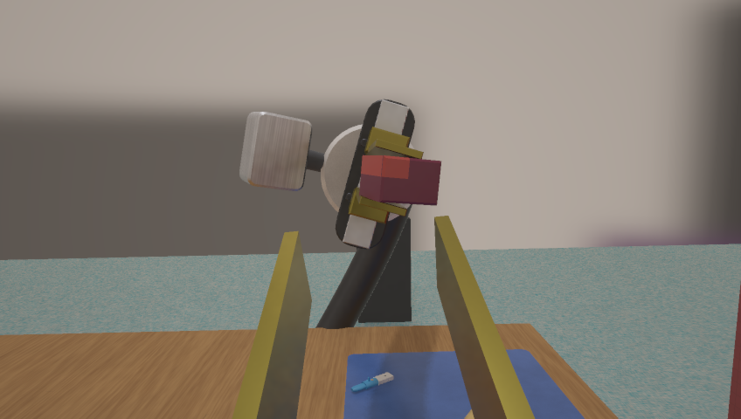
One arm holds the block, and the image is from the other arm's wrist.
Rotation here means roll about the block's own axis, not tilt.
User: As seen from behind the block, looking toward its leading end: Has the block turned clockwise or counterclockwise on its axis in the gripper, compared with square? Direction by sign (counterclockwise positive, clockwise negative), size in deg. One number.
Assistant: -11
